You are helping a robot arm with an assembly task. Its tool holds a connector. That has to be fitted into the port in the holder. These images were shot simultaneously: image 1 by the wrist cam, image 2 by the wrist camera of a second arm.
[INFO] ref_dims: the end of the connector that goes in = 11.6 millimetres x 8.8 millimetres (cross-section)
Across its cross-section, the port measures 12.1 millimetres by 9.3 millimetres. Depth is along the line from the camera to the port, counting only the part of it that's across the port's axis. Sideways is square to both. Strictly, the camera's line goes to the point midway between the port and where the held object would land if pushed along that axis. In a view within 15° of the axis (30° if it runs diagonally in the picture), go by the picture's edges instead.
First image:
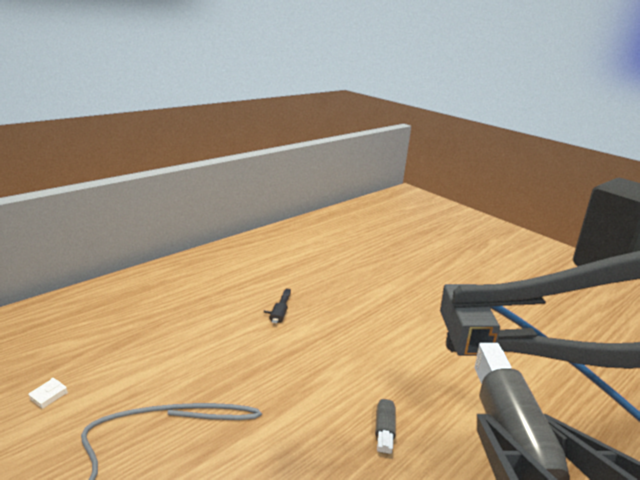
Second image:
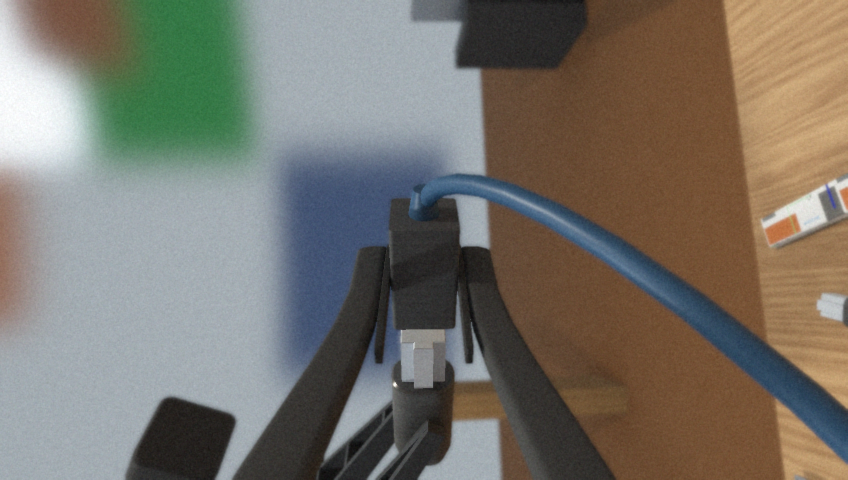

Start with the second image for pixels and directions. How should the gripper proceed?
It's lined up and straight, so slide it straight in.
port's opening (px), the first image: (478, 340)
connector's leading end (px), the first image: (485, 355)
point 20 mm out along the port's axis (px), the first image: (497, 379)
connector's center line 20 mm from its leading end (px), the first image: (505, 397)
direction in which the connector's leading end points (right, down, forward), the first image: [0.00, -0.47, 0.88]
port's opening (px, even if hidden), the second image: (423, 309)
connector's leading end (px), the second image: (423, 333)
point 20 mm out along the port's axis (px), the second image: (423, 365)
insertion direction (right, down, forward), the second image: [0.00, -0.84, -0.54]
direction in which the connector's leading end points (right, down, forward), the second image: [0.00, -0.84, -0.55]
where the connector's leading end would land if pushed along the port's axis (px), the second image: (423, 309)
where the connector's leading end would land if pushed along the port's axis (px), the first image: (478, 340)
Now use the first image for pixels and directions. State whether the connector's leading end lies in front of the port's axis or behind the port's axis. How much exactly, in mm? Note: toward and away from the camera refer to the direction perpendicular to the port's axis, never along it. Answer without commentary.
0.1 mm in front
